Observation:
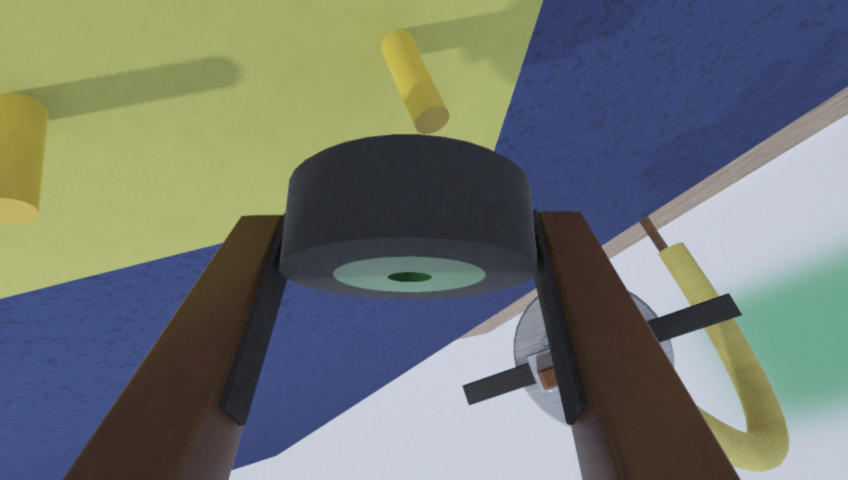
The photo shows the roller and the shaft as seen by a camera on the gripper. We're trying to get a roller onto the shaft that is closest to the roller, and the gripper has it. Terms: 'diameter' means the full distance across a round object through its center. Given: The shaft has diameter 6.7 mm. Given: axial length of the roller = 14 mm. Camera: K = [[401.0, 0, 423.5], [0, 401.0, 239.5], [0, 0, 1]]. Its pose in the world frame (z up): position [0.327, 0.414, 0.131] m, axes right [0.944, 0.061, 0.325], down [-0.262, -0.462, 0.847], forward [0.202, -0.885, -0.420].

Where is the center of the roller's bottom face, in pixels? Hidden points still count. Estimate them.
(410, 196)
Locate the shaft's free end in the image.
(432, 120)
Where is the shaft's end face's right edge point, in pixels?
(449, 113)
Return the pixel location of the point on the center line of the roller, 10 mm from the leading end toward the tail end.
(410, 255)
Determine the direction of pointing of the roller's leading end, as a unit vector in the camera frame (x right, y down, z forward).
[0.00, -0.95, 0.32]
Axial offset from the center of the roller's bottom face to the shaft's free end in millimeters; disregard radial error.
13.7 mm
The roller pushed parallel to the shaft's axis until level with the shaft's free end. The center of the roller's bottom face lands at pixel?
(386, 135)
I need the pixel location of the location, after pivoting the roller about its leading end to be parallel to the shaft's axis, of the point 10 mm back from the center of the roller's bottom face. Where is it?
(430, 248)
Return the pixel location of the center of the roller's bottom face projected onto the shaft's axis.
(459, 180)
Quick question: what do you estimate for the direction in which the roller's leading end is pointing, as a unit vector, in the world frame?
[0.31, 0.16, -0.94]
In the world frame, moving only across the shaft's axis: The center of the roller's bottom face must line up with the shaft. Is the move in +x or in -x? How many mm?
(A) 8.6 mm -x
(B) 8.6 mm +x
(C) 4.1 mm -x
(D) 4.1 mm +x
B
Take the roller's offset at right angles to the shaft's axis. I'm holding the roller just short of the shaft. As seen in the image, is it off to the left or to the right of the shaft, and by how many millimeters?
To the left, 8.6 mm
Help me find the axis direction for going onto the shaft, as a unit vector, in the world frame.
[0.00, 0.00, -1.00]
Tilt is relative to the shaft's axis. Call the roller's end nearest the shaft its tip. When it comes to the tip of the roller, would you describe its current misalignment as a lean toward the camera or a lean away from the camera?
Toward
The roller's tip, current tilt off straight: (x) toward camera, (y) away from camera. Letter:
x
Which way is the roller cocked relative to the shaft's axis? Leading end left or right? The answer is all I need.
right
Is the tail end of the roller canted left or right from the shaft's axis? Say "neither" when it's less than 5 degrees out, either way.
left
